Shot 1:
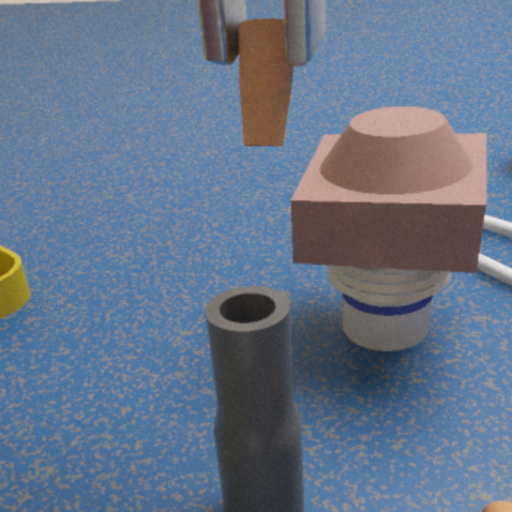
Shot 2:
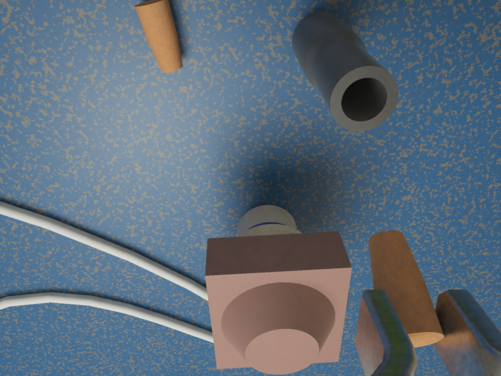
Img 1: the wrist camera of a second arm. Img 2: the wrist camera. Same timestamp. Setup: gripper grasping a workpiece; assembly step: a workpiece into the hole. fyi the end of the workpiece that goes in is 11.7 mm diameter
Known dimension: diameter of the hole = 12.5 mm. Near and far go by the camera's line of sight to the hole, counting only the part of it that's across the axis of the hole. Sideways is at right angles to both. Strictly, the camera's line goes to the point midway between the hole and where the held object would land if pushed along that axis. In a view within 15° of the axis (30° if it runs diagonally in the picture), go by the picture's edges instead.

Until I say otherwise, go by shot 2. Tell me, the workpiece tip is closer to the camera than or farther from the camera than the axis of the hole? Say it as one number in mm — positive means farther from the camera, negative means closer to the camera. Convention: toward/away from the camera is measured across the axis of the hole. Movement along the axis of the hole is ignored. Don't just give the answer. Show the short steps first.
Shot 2: leading end at [385, 238], hole at [364, 100]
Shot 1: leading end at [263, 146], hole at [247, 307]
Let g be the gap along the axis, d the offset away from shot 2's camera, and s the offset to the right in shot 2
s ≈ -13.2 mm
In shot 2 it looks 31.4 mm out along the axis: 0.46 g + 0.88 d + 0.11 s = 31.4
In shot 1 it looks 36.2 mm out along the axis: 0.85 g + 0.51 d - 0.14 s = 36.2
Solving: g = 26.2 mm, d = 23.6 mm
=> 23.6

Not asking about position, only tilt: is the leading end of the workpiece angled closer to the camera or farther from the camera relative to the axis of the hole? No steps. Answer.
closer

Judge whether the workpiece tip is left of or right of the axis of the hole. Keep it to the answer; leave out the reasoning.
left

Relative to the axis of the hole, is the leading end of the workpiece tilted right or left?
right
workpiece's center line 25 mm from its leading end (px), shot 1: [267, 25]
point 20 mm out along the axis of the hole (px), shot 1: [240, 223]
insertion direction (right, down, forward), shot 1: [0.11, 0.80, 0.59]
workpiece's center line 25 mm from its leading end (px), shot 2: [413, 339]
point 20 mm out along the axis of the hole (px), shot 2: [388, 131]
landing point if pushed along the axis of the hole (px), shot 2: [358, 183]
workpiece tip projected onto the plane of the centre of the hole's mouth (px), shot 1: [269, 250]

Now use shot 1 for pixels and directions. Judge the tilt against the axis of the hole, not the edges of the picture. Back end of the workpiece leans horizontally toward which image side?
Right

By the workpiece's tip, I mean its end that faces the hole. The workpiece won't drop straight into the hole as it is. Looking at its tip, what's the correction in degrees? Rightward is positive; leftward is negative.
+6°
